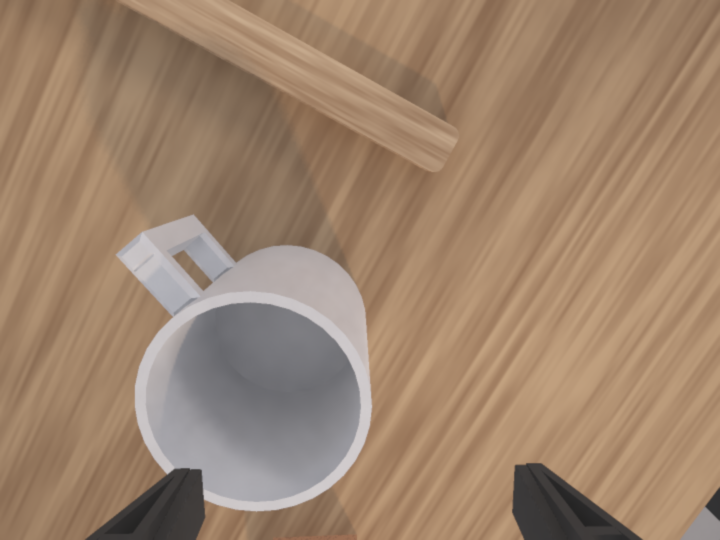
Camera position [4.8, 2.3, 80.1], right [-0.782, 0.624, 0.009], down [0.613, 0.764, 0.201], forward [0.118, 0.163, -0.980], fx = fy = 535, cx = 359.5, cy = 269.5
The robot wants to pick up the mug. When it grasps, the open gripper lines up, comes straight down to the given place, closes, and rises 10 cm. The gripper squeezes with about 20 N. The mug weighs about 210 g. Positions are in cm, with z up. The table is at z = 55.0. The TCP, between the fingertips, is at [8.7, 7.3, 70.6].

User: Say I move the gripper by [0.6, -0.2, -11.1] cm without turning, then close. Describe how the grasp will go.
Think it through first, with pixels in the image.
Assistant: Open fingertips: [264, 328] and [416, 327]
Their height above the table: 4.5 cm
Way in: clear.
The fingers overlap it by 4.5 cm from their tips.
Width at the pads: 0.9 cm
Once gripped, the pads press on it head-on.
Weight: about 210 g
Center of mass: [266, 339], 3.8 cm horizontally from the middle of where it's gripped
The pads can hold that.
Answer: It's held firmly, and lifts cleanly.

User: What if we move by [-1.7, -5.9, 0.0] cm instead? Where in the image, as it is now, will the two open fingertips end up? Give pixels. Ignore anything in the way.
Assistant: [53, 205] and [400, 201]
